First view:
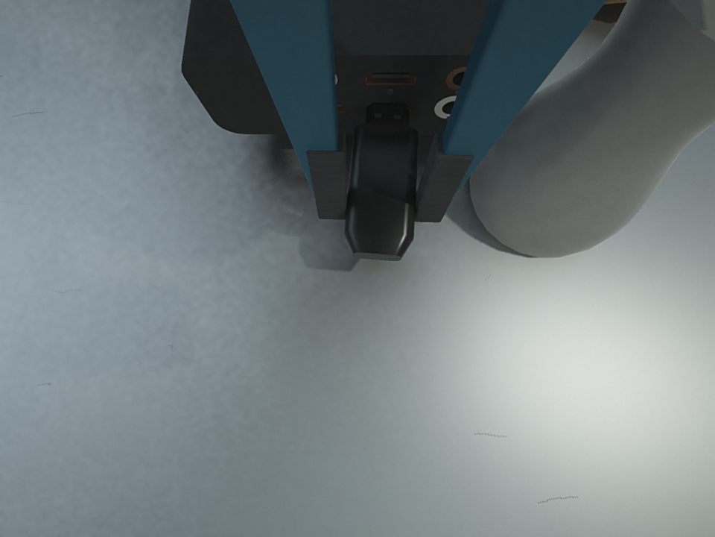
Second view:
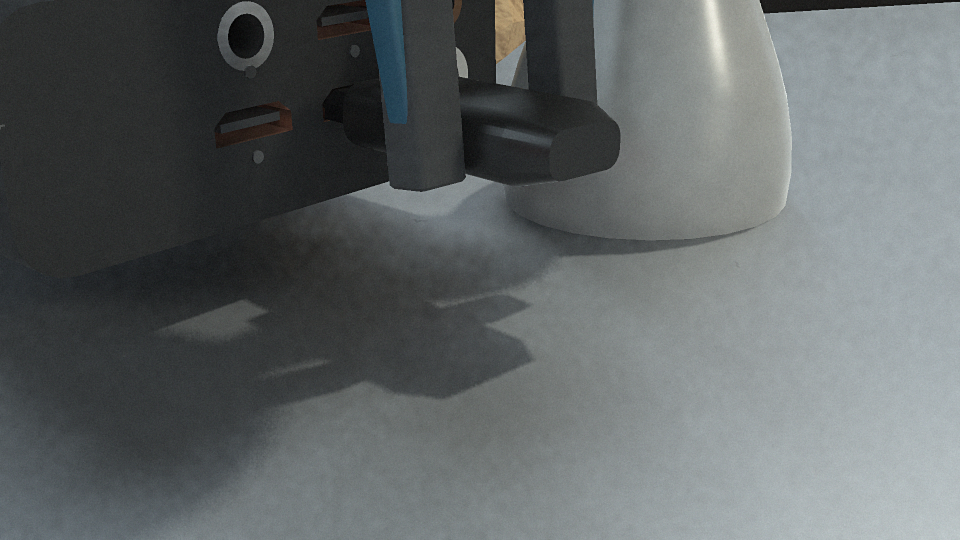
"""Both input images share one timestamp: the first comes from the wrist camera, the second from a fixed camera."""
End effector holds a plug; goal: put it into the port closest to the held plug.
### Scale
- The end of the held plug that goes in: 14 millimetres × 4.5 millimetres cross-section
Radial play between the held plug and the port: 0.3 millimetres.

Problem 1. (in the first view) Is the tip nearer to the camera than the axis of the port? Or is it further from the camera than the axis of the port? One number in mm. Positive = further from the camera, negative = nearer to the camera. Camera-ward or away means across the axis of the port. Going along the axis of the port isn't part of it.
0.0
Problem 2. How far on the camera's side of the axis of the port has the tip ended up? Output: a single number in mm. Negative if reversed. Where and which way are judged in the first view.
0.0
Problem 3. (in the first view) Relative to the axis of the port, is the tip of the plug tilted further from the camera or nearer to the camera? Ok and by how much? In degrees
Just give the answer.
further, 0.6°
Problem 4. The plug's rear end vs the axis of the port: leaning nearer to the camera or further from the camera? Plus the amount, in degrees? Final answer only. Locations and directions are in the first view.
nearer, 0.6°
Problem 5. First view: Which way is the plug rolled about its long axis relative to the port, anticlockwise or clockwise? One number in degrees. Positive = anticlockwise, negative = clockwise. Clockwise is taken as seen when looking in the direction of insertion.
-2.3
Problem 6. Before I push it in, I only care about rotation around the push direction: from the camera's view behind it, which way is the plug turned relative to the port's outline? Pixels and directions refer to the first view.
Clockwise
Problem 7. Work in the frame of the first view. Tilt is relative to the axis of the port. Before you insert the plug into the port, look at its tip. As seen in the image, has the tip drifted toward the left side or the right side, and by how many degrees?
The right side, 3.4 degrees
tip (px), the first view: (388, 109)
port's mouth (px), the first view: (388, 107)
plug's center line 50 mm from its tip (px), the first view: (377, 256)
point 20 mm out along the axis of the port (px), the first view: (388, 163)
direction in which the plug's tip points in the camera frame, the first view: [0.08, -0.97, 0.22]
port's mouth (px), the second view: (356, 98)
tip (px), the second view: (358, 99)
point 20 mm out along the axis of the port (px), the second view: (442, 116)
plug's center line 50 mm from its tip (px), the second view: (584, 150)
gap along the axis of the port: 0.6 mm
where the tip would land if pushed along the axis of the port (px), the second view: (355, 99)
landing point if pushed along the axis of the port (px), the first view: (388, 107)
